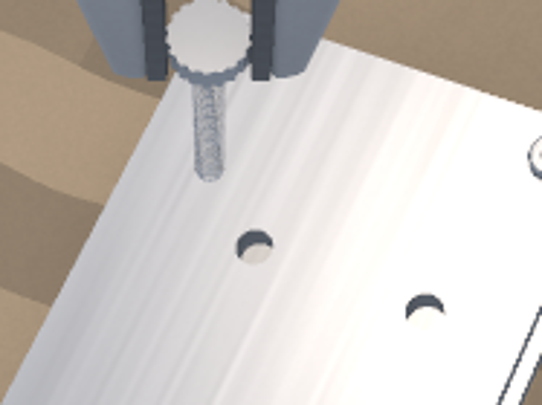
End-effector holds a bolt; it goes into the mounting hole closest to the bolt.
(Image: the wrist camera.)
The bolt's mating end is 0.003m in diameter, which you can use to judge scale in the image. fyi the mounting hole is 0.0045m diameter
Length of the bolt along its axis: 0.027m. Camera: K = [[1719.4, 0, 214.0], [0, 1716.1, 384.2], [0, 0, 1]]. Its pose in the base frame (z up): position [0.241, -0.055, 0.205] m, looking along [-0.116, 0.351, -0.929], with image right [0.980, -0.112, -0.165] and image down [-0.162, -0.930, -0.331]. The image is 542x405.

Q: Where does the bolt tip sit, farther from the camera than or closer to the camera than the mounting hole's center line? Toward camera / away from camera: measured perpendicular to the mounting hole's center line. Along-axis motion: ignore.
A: Closer
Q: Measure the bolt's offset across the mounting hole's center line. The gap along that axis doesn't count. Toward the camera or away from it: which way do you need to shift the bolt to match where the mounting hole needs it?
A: Away
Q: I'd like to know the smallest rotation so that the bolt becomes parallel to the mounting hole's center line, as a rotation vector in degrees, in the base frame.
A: [-3, -9, 0]
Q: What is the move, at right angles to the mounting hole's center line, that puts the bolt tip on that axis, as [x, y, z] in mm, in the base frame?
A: [0.4, 6.4, 0.0]
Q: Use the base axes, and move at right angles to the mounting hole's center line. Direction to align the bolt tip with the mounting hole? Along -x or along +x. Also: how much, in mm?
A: 0 mm
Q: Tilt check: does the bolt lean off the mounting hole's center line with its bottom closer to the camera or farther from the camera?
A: Farther
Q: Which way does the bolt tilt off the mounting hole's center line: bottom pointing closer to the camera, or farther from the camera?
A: Farther
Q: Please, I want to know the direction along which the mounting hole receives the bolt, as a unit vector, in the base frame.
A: [0.00, 0.00, -1.00]
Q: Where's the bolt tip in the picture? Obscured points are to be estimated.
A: (209, 168)
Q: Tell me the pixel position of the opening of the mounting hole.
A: (254, 247)
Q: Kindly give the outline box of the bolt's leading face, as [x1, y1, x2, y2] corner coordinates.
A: [194, 155, 224, 182]
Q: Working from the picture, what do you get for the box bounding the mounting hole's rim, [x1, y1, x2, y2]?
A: [235, 229, 273, 264]
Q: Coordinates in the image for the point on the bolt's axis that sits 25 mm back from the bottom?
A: (208, 45)
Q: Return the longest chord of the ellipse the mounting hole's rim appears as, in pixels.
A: 38 px
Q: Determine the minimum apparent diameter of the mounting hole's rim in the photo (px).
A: 34 px
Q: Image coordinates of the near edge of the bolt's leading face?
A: (213, 181)
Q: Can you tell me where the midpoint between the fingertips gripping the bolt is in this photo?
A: (208, 57)
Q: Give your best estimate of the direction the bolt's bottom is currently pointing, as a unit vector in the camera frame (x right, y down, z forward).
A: [0.00, 0.30, 0.95]
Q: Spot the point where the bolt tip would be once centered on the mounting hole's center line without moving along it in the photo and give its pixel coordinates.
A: (206, 111)
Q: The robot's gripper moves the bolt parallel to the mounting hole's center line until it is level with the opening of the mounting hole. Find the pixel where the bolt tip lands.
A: (257, 297)
